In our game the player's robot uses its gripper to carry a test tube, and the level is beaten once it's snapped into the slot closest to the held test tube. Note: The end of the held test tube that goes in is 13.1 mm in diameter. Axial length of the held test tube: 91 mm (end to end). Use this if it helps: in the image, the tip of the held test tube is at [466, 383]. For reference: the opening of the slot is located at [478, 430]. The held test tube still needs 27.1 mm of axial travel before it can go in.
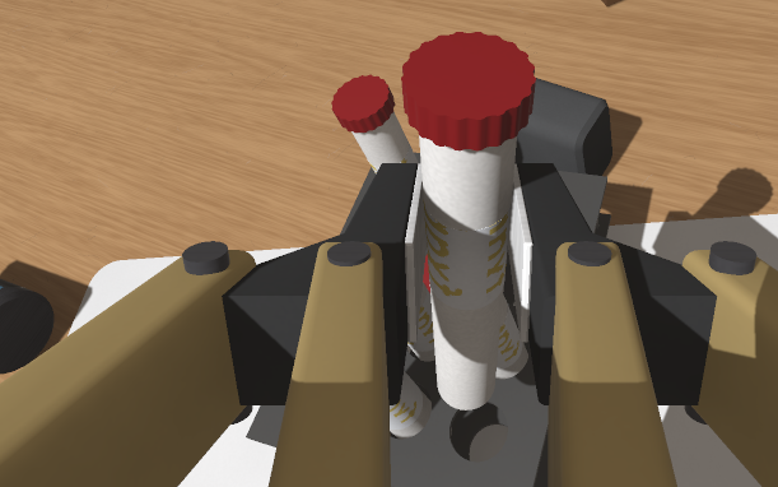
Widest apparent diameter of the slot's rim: 62 px
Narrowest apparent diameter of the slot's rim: 58 px
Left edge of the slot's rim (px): [449, 431]
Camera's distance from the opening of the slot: 18.1 cm
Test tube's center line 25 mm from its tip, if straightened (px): [437, 342]
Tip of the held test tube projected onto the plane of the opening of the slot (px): [489, 417]
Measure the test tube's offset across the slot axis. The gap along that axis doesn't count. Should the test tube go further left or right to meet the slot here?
left
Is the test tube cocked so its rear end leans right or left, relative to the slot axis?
Right
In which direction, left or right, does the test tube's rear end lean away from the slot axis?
Right
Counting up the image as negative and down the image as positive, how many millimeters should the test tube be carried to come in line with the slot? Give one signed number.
+3.0 mm
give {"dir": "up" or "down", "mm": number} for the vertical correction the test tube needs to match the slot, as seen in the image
{"dir": "down", "mm": 3.0}
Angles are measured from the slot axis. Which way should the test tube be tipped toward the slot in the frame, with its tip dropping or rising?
rising
